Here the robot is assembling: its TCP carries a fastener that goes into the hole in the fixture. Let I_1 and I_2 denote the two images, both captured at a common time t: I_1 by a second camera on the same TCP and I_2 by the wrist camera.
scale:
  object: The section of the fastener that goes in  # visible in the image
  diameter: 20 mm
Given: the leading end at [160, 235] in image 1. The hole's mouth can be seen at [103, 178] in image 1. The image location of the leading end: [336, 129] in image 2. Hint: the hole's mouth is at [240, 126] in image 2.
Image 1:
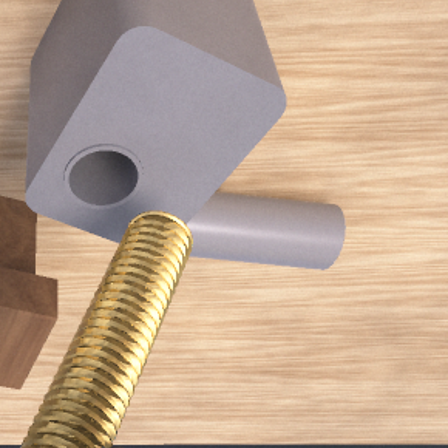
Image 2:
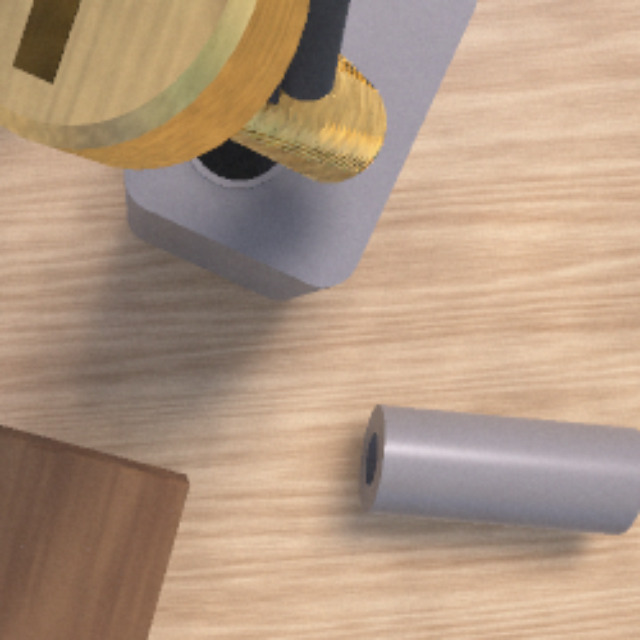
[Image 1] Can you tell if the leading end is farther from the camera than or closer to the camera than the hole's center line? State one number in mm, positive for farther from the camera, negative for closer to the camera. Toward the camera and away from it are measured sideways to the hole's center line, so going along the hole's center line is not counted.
7.4
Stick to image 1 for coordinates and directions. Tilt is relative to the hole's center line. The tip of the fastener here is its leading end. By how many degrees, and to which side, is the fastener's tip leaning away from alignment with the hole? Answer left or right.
21 degrees, right
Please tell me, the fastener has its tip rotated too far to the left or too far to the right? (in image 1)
Too far to the right.
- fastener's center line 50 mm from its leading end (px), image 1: [104, 361]
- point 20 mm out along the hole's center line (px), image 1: [106, 223]
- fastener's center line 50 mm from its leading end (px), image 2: [265, 77]
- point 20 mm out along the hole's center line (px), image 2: [249, 106]
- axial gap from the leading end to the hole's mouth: 20.1 mm
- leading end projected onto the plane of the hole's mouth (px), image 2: [319, 146]
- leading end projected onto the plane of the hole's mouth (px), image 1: [155, 190]
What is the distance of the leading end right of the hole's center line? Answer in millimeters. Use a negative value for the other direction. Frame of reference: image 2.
16.5
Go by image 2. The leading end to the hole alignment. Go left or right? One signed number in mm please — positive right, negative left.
-16.5
